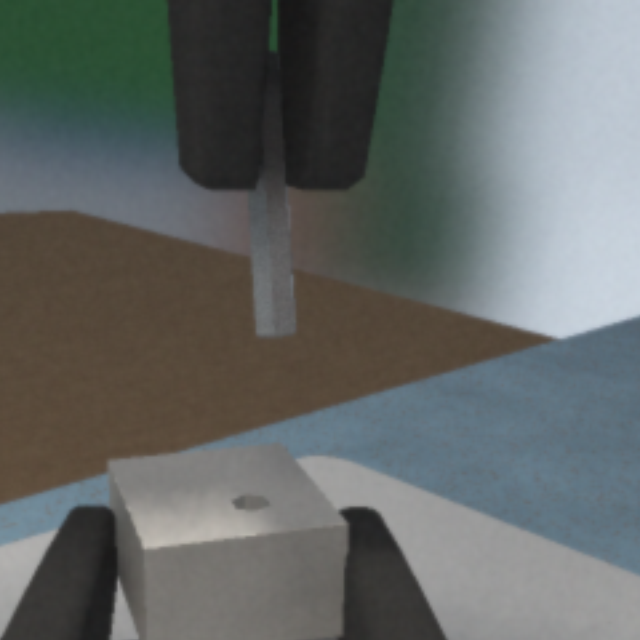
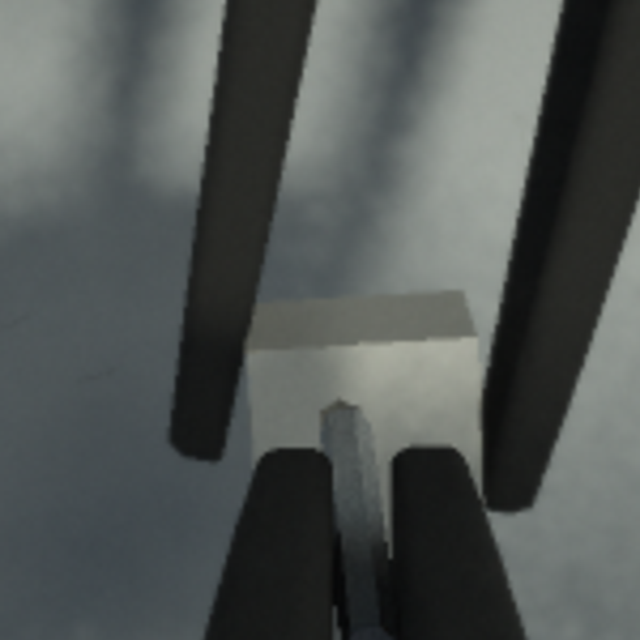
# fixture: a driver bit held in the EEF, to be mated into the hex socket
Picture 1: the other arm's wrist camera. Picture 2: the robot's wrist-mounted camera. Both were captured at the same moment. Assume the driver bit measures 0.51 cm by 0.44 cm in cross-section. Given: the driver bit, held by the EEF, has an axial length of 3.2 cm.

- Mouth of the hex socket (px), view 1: (250, 502)
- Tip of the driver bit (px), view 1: (276, 335)
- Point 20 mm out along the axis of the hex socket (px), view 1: (250, 357)
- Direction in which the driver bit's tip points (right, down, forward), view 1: [0.07, 0.99, 0.12]
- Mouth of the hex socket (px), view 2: (340, 421)
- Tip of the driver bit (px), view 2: (345, 426)
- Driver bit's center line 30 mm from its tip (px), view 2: (368, 628)
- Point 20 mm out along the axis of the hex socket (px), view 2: (349, 499)
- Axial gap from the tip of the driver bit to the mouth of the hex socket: 2.60 cm
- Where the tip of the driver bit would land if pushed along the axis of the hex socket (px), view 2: (334, 332)
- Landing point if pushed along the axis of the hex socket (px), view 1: (275, 538)

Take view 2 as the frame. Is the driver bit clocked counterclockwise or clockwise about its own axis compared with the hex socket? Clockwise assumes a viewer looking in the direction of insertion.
Clockwise

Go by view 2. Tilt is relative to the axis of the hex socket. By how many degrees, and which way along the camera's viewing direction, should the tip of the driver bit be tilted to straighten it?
10° away from the camera

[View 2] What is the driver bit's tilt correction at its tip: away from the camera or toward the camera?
The tip needs 10° away from the camera.

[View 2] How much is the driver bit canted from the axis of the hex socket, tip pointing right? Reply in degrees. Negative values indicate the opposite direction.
0

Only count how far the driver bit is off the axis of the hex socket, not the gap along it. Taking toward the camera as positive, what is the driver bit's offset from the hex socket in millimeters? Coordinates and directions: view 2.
10.8 mm

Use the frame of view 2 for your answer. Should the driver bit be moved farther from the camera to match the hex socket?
Yes

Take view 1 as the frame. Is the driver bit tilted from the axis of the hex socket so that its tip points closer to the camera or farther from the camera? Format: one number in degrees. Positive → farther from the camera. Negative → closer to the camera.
-10

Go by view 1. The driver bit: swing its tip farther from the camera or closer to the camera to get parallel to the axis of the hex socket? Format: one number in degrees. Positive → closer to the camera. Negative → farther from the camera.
-10
